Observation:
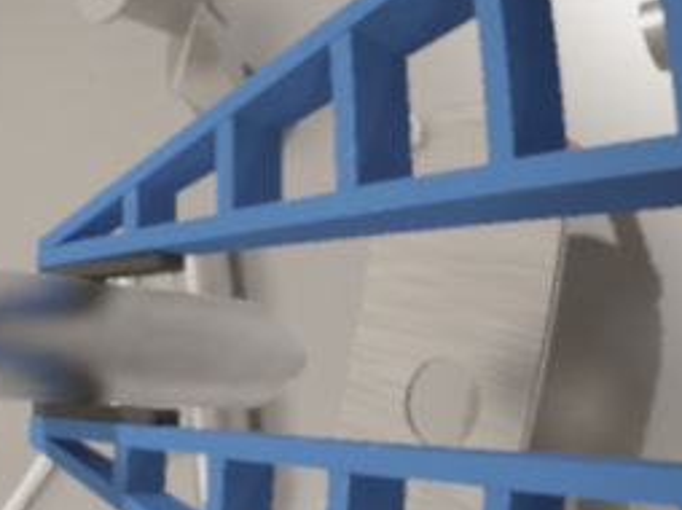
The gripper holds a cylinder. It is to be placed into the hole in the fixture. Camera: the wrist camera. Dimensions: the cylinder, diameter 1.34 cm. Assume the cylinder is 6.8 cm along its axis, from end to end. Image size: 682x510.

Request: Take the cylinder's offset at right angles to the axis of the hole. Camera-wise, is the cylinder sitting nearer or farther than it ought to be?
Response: farther
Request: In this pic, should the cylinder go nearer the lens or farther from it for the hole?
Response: Nearer
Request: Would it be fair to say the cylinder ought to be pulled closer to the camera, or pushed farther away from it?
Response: pulled
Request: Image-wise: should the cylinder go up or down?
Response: Down
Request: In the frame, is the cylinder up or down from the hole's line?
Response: It's up from the line in the frame.
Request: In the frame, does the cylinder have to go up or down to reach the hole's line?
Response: It has to go down in the frame.
